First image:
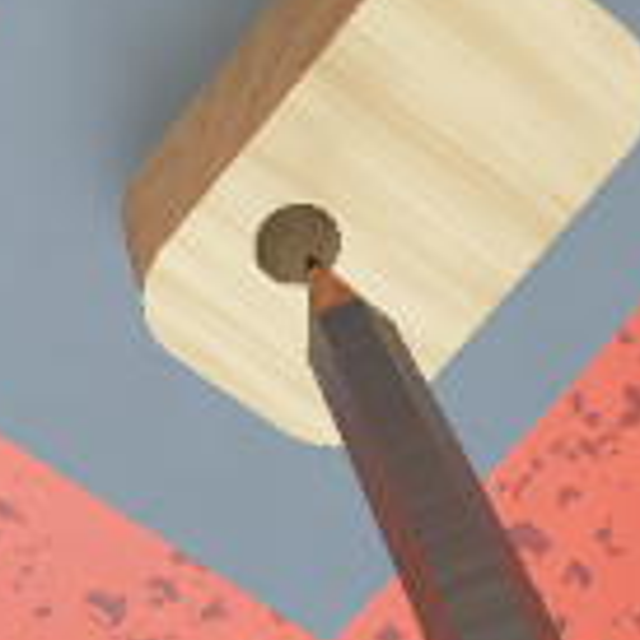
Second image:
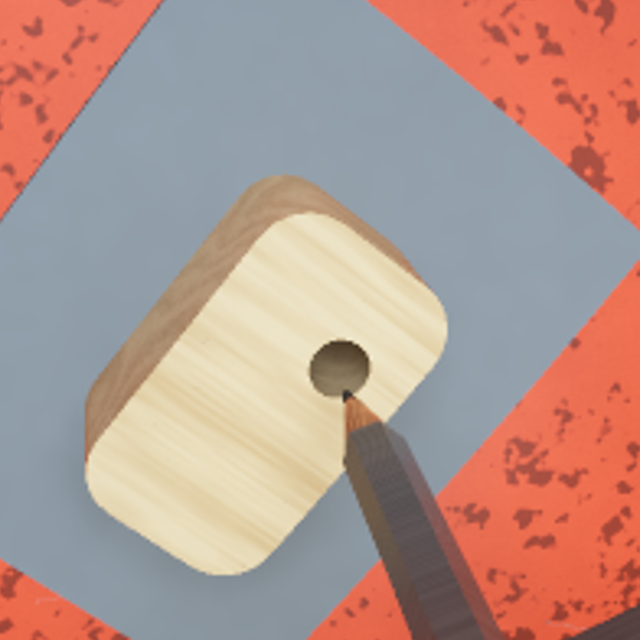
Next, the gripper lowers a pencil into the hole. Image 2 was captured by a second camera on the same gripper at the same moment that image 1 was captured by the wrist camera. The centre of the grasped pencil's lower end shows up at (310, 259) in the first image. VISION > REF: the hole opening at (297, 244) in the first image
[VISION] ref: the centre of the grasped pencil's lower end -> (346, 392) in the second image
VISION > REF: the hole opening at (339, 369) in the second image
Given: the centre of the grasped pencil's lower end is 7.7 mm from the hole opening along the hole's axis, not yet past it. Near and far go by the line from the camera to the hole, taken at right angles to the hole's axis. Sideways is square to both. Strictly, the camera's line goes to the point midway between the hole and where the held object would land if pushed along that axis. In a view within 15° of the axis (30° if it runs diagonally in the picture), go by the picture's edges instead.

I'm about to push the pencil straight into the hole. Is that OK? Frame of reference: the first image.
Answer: Not yet. Shift the pencil 0.7 mm left and 1.0 mm away from the camera. Then slide it straight in.
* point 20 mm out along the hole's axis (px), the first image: (328, 310)
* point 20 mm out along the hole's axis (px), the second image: (361, 413)
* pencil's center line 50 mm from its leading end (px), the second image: (410, 532)
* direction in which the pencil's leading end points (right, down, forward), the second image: [0.02, -0.41, 0.91]
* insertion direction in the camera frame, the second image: [0.02, -0.40, 0.92]
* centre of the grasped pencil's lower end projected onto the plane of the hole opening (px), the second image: (338, 375)
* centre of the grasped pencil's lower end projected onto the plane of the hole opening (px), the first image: (299, 235)
